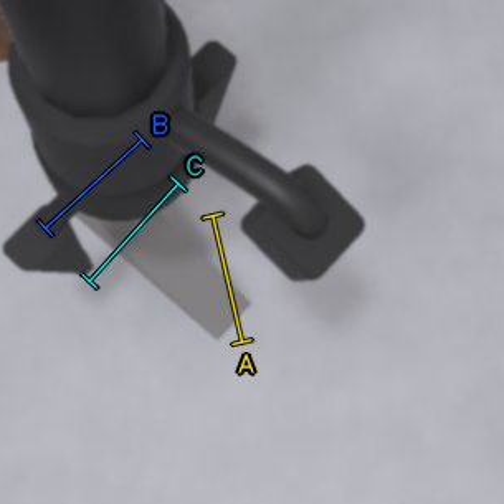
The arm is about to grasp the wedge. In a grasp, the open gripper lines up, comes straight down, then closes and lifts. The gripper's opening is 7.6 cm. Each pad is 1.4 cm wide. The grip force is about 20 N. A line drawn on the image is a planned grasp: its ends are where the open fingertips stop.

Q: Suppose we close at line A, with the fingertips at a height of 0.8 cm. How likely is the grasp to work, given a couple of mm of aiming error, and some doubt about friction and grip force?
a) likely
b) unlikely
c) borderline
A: b
